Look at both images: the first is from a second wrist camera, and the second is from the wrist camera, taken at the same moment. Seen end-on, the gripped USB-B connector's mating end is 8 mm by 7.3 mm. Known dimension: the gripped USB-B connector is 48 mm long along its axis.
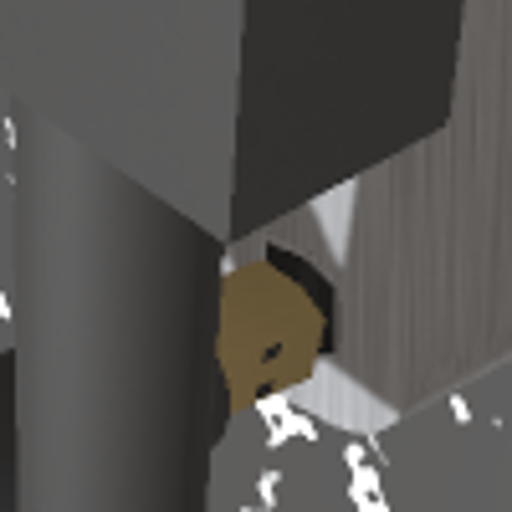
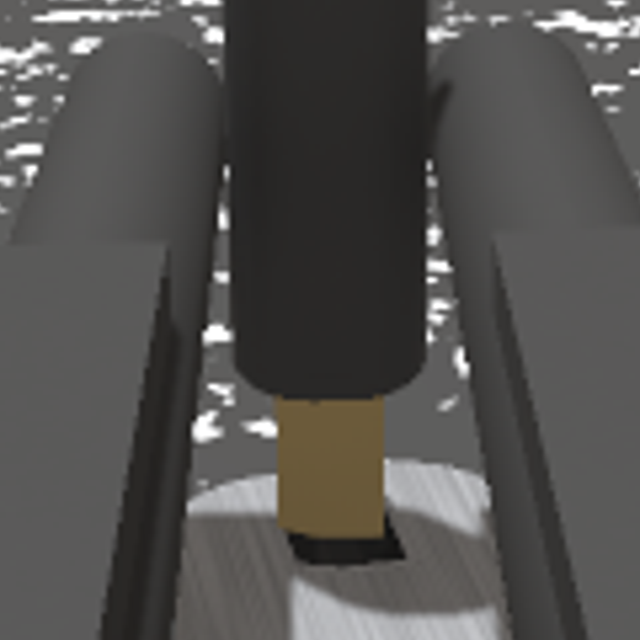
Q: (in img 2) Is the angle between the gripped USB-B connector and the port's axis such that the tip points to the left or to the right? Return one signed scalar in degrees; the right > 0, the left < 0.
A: 0
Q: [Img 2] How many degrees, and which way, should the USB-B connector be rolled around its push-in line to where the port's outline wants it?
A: 11° counterclockwise.
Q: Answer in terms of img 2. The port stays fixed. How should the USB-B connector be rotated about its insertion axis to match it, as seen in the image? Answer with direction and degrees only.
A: counterclockwise 11 degrees
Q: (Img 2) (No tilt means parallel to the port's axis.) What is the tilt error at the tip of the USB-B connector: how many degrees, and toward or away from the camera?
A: 3° away from the camera
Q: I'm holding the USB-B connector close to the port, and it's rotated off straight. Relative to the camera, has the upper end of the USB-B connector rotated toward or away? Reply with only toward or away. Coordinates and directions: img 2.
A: toward
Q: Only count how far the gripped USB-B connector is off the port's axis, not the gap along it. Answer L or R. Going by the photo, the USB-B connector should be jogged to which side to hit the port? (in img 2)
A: R
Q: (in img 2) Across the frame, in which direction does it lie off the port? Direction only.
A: left
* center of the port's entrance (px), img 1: (300, 303)
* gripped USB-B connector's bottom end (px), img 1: (288, 323)
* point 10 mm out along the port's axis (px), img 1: (206, 348)
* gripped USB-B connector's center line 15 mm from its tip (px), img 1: (143, 386)
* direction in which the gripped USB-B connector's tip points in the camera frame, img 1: [0.77, -0.33, 0.54]
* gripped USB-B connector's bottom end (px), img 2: (330, 508)
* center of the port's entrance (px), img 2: (341, 536)
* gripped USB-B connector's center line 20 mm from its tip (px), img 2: (328, 261)
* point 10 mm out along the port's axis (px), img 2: (340, 414)
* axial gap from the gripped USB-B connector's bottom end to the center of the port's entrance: 2 mm
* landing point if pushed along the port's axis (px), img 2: (331, 531)
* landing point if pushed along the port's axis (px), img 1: (306, 314)
